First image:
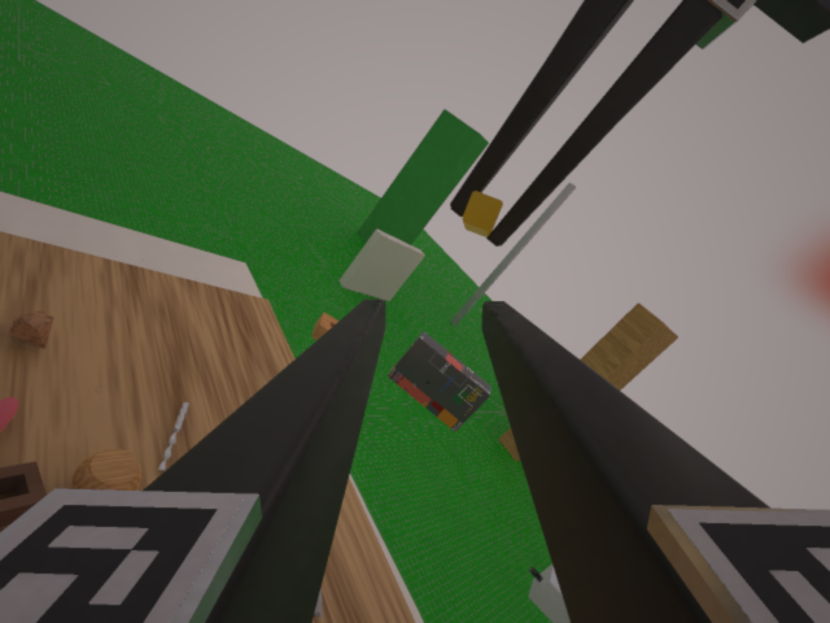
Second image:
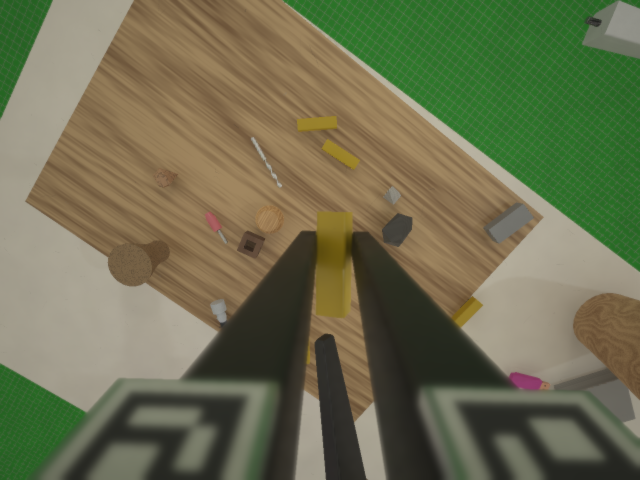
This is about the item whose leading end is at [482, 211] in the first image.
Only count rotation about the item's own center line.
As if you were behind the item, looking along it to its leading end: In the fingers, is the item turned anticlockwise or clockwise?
Clockwise
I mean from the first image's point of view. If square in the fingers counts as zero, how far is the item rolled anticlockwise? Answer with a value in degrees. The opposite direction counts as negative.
18
